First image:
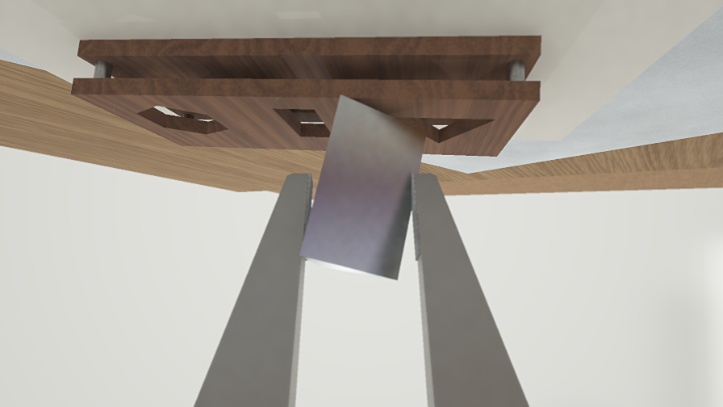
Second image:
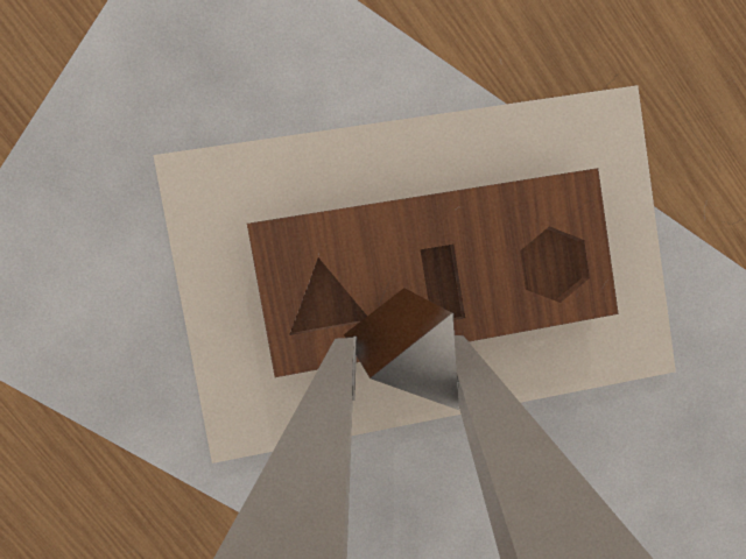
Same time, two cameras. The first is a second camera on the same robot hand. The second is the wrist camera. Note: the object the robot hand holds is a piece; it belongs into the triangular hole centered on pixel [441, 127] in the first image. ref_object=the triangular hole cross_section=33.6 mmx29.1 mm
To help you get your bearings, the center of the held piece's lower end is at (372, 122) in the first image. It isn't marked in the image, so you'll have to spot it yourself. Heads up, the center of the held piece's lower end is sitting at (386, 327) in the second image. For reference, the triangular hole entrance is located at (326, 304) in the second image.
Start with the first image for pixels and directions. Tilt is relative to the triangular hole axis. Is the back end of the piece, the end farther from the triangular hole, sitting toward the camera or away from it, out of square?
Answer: Toward the camera

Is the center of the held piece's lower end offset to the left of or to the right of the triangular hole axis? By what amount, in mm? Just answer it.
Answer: 22.7 mm left

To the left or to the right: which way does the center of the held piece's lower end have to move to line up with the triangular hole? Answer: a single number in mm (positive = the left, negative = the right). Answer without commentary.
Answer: -22.7

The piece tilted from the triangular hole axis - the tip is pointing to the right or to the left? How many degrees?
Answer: 8 degrees right

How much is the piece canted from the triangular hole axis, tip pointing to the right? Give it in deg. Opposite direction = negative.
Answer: 8

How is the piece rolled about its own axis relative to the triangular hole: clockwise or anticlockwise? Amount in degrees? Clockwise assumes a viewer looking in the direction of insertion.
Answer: 33 degrees clockwise

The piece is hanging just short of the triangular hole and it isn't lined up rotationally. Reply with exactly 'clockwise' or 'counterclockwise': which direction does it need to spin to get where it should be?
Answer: counterclockwise

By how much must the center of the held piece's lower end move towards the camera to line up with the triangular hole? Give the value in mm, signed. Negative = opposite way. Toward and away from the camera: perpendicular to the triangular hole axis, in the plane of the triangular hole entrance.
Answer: -12.0
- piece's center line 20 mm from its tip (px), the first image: (359, 181)
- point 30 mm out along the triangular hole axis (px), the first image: (436, 213)
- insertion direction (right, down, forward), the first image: [0.07, -0.99, 0.12]
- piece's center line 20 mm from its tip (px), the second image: (400, 341)
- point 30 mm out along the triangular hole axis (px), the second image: (323, 313)
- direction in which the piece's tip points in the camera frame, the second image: [-0.23, -0.14, 0.96]
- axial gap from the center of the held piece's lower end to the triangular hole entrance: 3.1 mm
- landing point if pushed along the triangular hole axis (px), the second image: (385, 326)
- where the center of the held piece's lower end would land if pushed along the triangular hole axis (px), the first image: (373, 113)

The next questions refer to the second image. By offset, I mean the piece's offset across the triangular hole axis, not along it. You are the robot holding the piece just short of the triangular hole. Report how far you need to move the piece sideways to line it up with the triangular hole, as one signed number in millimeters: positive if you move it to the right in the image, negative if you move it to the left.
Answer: -24.0 mm

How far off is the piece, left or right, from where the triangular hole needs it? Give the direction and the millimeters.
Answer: 24.0 mm right
